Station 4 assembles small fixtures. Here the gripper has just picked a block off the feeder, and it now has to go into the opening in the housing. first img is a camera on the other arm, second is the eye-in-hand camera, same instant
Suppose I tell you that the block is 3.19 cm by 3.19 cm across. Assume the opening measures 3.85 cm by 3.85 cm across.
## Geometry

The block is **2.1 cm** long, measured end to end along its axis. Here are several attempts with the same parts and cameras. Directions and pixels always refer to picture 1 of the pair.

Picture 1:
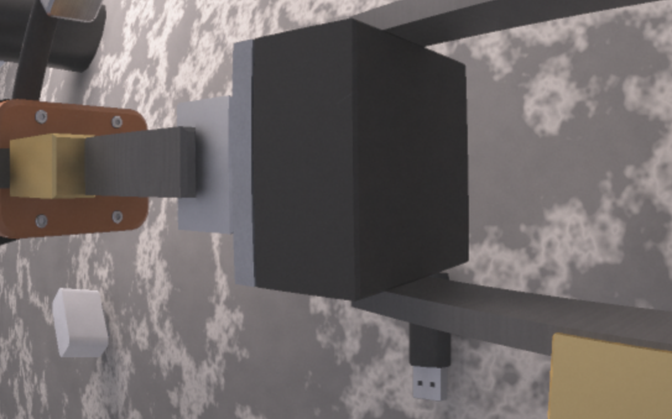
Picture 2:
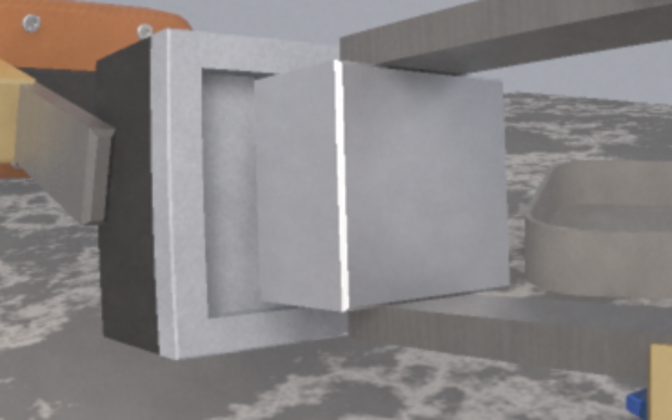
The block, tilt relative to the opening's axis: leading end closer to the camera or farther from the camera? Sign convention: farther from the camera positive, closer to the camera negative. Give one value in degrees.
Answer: 0
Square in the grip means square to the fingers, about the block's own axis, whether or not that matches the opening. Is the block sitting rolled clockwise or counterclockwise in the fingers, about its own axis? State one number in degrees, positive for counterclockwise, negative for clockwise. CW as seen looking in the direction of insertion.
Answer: 0
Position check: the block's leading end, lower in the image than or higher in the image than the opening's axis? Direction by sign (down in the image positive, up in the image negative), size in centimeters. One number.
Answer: 0.00
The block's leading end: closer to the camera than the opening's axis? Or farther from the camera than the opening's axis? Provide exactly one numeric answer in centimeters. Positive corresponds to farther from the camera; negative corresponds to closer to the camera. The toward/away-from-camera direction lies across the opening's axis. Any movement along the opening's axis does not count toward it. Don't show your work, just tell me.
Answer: 0.00
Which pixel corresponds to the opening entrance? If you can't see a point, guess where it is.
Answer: (306, 164)
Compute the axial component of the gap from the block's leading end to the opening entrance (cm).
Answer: 0.97 cm

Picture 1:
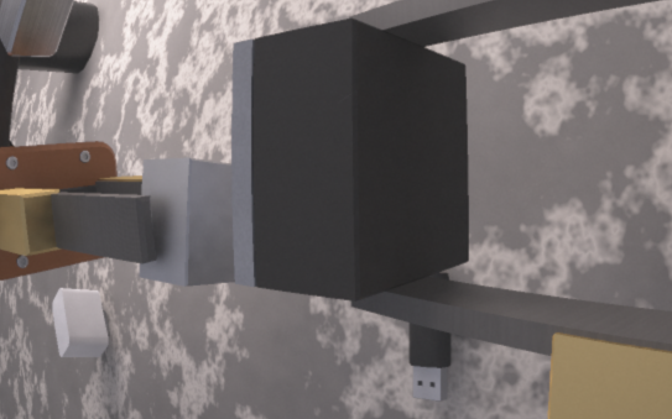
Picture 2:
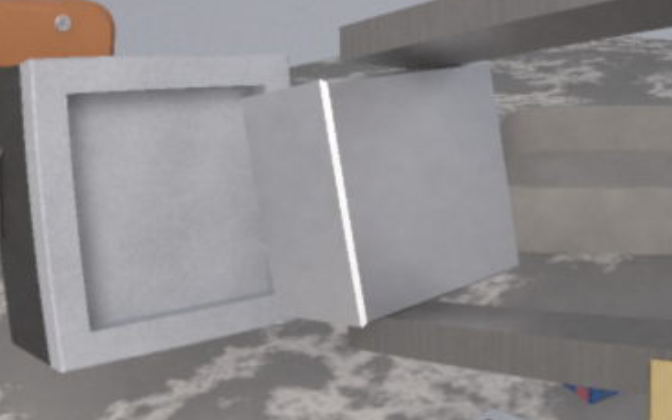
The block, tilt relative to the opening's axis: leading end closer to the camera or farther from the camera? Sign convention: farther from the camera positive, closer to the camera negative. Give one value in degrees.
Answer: +2
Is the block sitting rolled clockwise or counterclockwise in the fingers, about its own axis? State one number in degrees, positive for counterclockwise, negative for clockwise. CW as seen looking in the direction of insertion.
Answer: +10
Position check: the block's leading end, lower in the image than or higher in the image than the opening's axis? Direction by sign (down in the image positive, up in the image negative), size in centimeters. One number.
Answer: +1.52
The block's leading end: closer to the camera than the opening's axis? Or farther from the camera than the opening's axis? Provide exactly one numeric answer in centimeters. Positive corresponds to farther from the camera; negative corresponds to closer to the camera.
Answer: 0.00
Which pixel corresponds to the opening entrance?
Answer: (306, 164)
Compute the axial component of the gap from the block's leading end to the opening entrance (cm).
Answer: 2.55 cm
